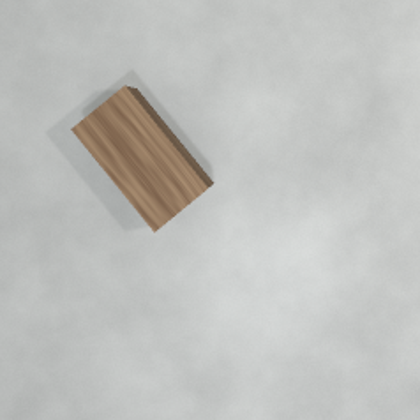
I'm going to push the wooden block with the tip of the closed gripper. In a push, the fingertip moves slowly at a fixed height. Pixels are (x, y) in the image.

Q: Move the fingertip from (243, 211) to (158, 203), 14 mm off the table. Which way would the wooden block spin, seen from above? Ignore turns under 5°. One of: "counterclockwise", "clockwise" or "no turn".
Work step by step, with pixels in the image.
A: In the image, it goes mostly left.
The center of mass is at (145, 157).
The push's line passes below the center of mass.
Pushing left, below the center of mass, turns it clockwise.
Answer: clockwise
